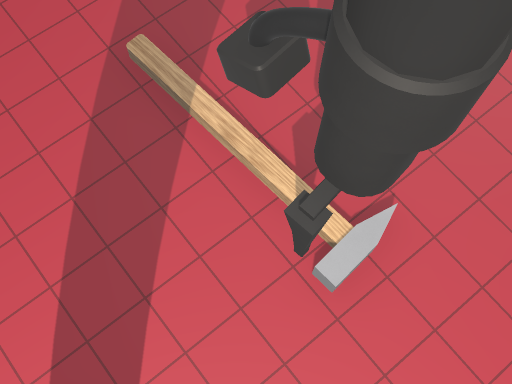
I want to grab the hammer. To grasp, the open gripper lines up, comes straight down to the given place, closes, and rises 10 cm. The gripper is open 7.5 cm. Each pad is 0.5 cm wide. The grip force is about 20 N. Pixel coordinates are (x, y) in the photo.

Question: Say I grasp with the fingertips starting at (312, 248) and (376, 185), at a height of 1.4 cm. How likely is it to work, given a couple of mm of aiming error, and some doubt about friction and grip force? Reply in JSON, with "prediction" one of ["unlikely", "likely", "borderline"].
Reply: {"prediction": "borderline"}
